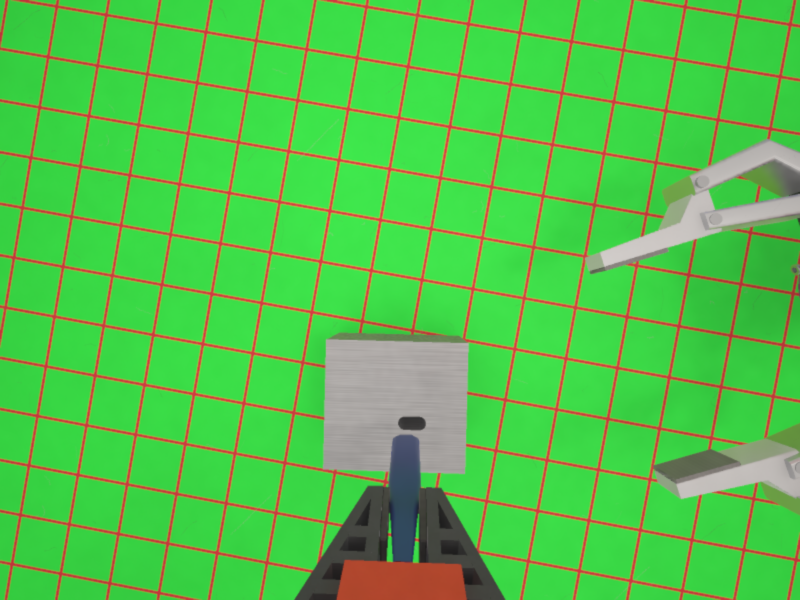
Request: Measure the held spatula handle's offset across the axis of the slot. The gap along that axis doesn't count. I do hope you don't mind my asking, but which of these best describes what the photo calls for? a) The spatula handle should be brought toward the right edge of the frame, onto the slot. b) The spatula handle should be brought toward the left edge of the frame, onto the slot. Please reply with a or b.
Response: a
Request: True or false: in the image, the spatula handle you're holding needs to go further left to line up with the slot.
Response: False
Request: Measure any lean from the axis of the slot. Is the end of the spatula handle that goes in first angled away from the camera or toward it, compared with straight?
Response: toward
